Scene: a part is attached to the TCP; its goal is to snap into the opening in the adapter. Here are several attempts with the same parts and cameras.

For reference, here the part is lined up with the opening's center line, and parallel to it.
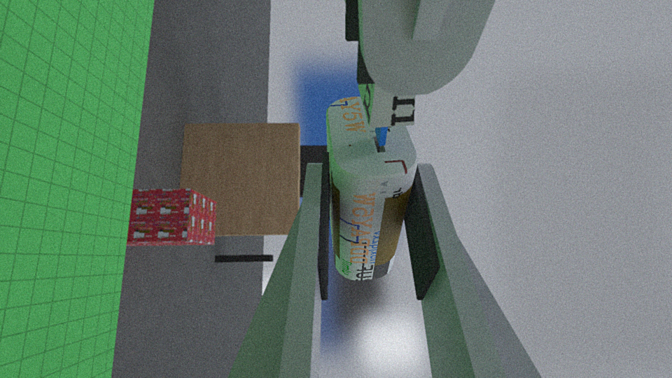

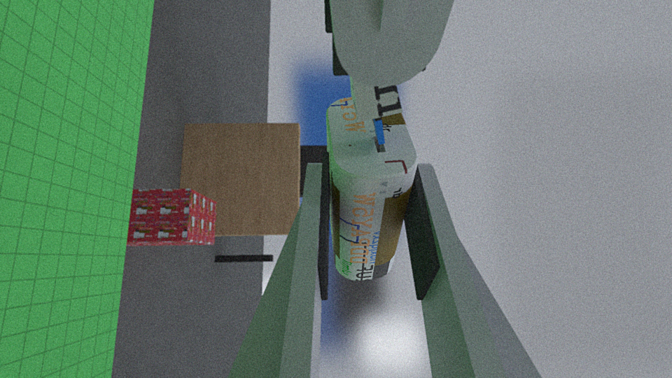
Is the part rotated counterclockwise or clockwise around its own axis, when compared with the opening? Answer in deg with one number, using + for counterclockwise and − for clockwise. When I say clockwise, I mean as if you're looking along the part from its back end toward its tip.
-1.5
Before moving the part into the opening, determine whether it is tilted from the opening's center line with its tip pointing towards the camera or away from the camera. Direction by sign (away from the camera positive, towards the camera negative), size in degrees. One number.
-7.6
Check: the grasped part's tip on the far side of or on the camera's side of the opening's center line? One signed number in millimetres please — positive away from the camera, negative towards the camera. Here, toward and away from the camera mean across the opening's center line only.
0.0
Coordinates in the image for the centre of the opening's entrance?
[379, 144]
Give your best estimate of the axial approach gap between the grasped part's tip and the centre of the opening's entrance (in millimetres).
1.4 mm
